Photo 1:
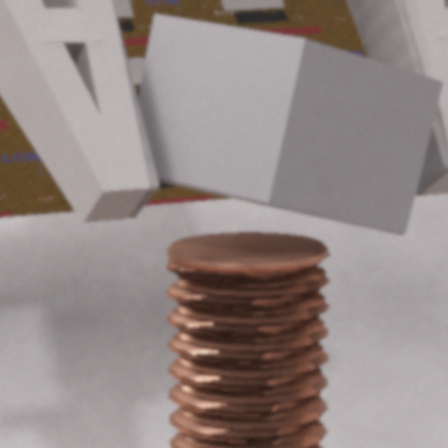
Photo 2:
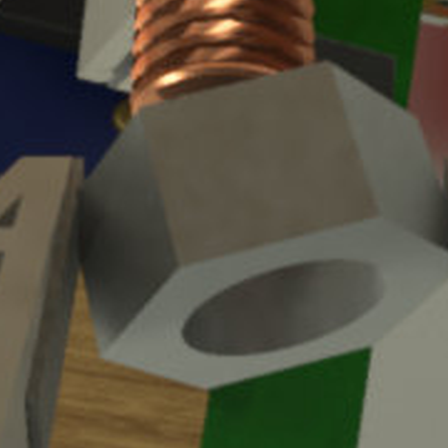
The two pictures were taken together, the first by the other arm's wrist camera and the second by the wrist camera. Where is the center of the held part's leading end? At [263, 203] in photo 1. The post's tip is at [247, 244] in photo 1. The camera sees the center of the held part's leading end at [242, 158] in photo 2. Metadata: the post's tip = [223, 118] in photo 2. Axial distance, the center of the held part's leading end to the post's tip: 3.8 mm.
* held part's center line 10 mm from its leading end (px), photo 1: [286, 95]
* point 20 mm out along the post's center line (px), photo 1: [246, 21]
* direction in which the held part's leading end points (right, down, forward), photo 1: [-0.22, 0.95, 0.21]
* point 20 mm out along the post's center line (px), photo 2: [220, 347]
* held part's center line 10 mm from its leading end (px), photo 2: [274, 268]
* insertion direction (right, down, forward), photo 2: [0.01, -0.84, 0.54]
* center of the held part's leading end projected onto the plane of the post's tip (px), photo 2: [242, 118]
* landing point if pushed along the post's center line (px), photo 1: [263, 242]
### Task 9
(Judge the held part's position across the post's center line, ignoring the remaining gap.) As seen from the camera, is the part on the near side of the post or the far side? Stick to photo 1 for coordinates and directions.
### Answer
far
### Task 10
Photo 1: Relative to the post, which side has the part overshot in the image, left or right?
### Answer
Right
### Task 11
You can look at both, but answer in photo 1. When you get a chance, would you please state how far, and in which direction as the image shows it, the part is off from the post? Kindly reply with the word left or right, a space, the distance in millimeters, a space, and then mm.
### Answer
right 1.5 mm
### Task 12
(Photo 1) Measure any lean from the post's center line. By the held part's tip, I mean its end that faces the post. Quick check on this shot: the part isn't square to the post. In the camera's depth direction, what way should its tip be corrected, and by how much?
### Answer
Away from the camera, 7°
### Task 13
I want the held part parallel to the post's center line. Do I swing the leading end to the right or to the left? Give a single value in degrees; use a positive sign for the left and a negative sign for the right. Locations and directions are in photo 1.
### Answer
-13
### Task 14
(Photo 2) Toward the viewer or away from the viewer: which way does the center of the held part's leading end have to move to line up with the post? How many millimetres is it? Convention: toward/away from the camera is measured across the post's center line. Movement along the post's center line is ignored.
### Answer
0.0 mm
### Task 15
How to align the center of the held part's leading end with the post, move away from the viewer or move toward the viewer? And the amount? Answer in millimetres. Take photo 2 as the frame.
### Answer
0.0 mm
